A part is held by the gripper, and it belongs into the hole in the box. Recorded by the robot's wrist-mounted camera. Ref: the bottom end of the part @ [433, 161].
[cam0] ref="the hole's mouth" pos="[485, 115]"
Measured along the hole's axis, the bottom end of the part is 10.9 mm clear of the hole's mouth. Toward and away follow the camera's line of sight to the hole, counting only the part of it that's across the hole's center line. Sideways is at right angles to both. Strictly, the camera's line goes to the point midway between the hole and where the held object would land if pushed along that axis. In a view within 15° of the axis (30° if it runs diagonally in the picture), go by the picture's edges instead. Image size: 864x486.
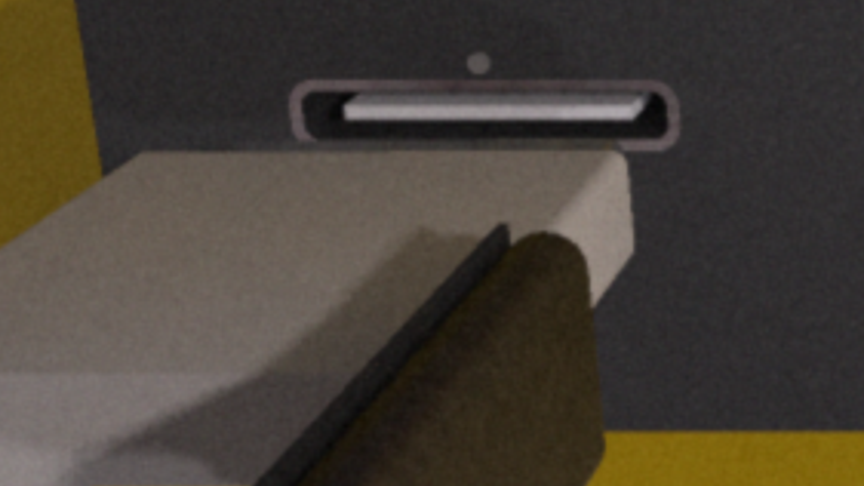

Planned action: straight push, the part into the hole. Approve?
Yes. It's lined up and straight, so slide it straight in.

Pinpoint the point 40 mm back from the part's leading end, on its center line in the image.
[172, 404]

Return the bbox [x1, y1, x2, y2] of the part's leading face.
[237, 137, 627, 185]

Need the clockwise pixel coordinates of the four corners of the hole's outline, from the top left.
[299, 90], [666, 90], [670, 139], [305, 139]

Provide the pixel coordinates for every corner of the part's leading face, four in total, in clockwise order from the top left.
[237, 138], [623, 137], [627, 184], [243, 185]

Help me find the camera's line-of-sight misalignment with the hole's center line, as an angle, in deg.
31°

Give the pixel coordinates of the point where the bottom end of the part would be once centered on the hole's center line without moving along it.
[433, 162]

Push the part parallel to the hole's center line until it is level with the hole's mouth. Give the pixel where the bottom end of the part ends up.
[484, 114]
